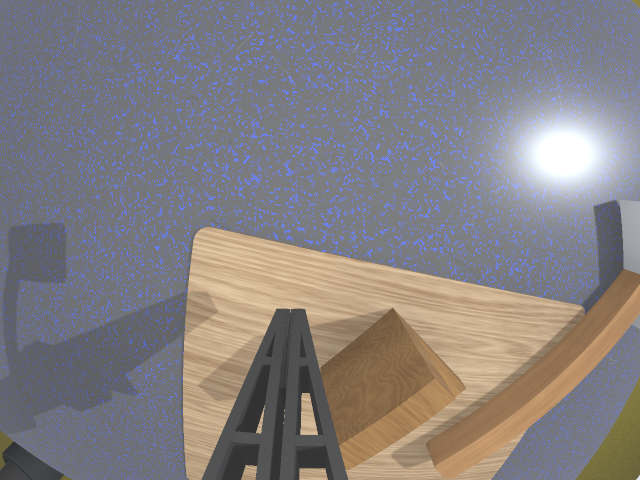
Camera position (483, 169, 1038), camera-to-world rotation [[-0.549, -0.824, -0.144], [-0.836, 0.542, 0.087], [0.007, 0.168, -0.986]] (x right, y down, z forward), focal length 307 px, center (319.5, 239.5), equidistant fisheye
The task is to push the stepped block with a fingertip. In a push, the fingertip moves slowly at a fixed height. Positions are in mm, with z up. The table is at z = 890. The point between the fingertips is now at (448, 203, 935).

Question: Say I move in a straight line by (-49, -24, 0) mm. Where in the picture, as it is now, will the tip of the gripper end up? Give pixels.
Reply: (408, 378)

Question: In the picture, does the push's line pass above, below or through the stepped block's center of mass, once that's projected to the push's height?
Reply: Above it

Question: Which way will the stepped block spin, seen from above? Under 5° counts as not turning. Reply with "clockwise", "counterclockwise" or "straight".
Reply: clockwise
